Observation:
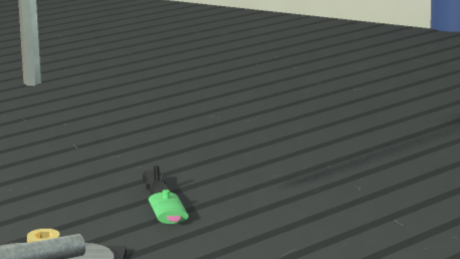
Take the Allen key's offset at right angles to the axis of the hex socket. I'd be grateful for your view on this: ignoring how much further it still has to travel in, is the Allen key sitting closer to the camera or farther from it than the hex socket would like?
closer
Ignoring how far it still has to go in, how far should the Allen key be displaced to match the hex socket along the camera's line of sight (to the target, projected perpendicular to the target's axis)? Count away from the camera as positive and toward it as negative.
+3.6 mm
